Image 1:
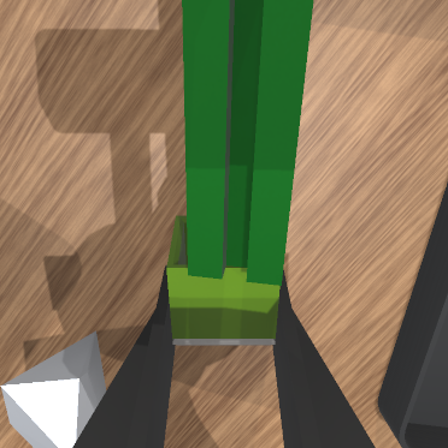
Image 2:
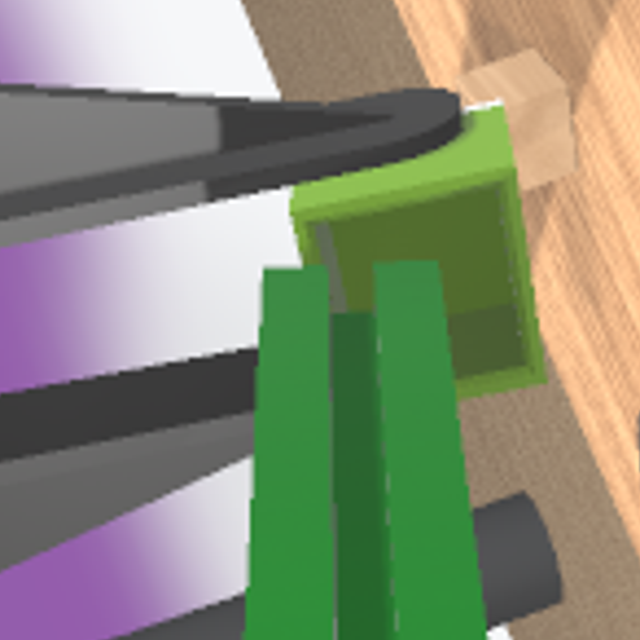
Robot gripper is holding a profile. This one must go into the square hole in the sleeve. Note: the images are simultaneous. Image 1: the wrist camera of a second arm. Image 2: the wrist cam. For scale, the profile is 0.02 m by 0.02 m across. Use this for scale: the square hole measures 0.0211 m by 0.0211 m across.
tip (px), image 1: (240, 256)
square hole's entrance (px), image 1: (223, 239)
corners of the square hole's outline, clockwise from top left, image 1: (183, 219), (264, 219), (270, 262), (177, 262)
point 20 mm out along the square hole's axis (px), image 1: (223, 160)
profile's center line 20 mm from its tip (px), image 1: (244, 173)
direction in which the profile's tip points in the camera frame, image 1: [-0.02, 0.82, 0.57]
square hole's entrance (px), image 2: (423, 300)
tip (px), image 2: (355, 348)
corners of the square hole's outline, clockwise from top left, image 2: (313, 228), (498, 189), (526, 369), (353, 403)
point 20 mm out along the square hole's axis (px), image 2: (428, 375)
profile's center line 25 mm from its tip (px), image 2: (359, 451)
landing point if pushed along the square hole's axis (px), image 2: (355, 346)
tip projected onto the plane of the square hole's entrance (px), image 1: (240, 258)
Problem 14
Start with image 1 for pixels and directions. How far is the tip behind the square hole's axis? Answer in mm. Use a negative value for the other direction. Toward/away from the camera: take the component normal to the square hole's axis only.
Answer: -9
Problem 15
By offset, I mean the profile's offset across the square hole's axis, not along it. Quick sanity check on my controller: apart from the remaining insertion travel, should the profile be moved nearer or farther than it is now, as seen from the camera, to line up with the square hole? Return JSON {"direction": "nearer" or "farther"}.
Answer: {"direction": "farther"}
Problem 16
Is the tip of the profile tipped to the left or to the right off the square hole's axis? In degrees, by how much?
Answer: 1 degree left
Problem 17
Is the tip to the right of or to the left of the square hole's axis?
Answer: right
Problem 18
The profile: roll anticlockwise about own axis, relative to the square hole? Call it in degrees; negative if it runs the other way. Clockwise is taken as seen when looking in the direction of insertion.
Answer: -9
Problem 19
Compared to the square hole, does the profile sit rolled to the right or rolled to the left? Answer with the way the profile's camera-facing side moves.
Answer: left
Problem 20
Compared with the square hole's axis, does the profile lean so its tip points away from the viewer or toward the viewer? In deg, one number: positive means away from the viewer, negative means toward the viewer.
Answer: -1
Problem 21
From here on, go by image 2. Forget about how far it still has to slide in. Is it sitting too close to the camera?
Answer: No
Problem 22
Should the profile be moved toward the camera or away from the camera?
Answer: toward the camera
